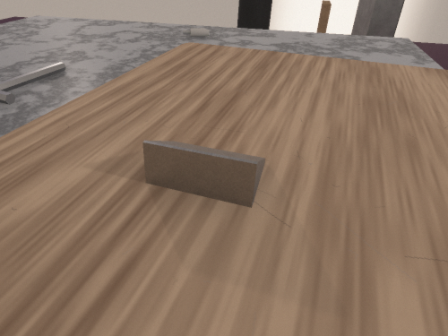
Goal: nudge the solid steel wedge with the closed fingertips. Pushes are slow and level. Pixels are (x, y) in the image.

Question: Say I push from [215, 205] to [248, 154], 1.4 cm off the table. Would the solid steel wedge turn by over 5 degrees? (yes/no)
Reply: yes
